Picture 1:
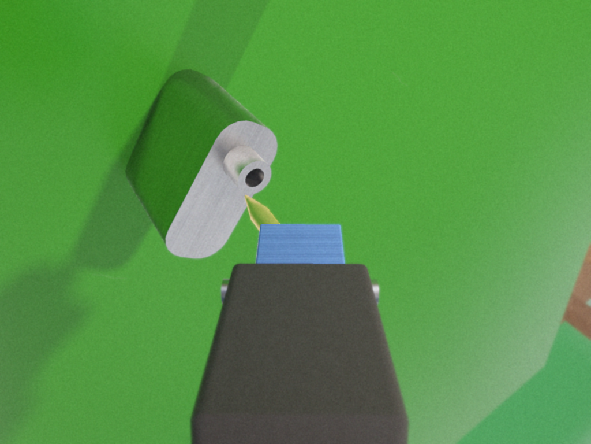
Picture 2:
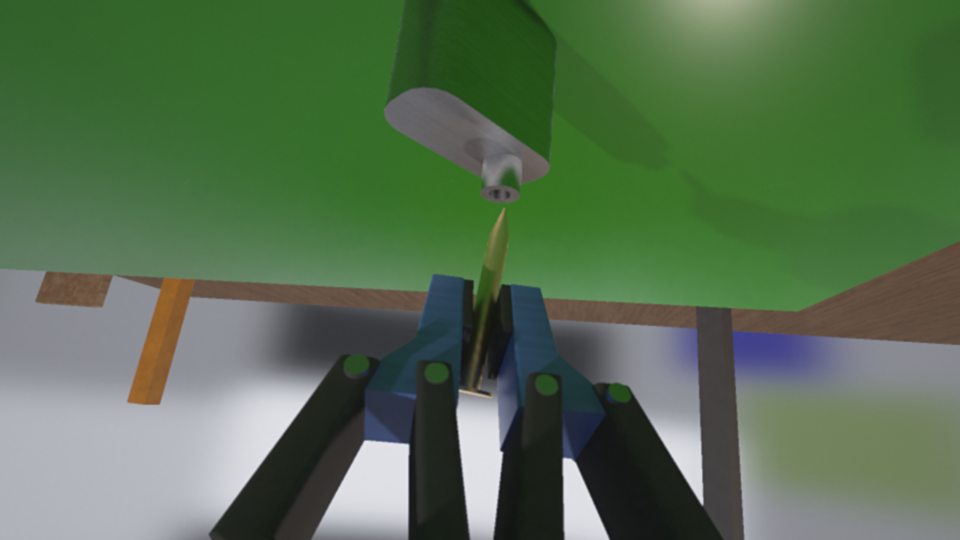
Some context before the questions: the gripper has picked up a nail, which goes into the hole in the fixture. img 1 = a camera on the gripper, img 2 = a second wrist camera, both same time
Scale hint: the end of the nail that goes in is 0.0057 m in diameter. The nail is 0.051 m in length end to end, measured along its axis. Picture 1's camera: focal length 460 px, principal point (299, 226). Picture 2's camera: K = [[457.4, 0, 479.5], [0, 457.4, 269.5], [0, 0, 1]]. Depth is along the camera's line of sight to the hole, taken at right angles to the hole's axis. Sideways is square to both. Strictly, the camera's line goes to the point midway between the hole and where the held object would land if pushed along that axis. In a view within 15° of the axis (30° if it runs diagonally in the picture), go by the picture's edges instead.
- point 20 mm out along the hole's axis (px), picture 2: (494, 258)
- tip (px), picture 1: (245, 195)
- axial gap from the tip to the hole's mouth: 7.4 mm
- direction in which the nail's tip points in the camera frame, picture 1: [-0.53, -0.64, 0.56]
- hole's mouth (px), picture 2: (500, 194)

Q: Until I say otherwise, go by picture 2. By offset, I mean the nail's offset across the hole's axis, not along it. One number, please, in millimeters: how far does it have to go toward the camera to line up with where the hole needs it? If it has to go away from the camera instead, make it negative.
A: -6.7 mm

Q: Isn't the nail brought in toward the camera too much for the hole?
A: Yes
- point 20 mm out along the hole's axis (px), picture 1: (288, 213)

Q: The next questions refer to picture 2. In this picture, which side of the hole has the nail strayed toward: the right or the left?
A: It has strayed toward the right.

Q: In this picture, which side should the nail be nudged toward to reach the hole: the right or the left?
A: It should be nudged toward the left.
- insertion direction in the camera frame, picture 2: [0.10, -0.96, 0.28]
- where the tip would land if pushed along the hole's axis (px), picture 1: (234, 183)

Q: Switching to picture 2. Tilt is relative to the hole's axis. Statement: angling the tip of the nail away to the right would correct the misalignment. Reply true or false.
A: false
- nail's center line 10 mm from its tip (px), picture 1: (262, 217)

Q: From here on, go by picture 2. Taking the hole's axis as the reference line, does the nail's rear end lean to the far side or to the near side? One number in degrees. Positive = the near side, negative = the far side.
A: 1

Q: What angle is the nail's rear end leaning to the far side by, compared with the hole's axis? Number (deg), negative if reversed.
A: -1
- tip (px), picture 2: (505, 208)
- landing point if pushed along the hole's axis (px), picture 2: (507, 184)
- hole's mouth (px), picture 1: (254, 177)
